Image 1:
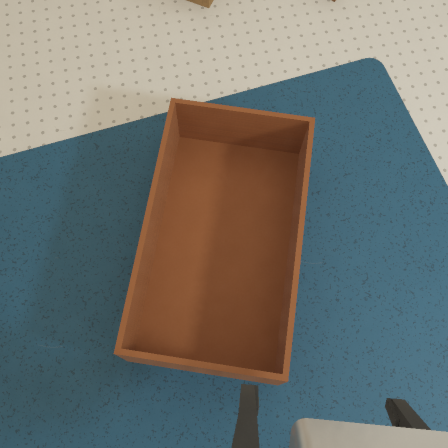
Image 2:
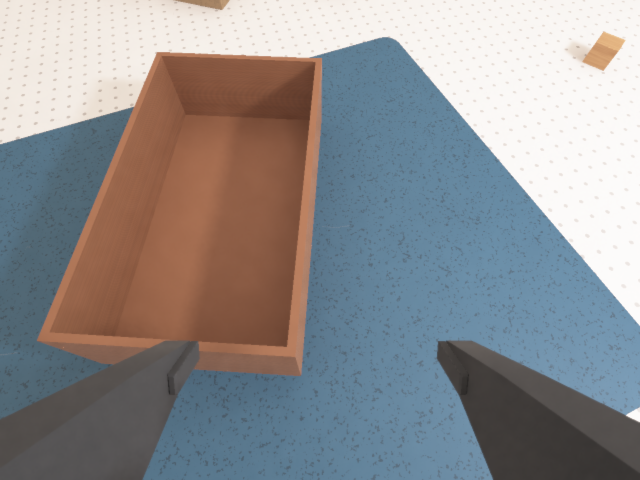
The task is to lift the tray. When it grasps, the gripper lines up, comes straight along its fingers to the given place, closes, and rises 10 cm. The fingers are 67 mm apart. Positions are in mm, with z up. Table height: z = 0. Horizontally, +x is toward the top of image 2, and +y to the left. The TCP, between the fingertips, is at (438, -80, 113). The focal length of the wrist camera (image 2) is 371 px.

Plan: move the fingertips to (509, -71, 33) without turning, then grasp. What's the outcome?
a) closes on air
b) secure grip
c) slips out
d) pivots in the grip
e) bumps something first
b
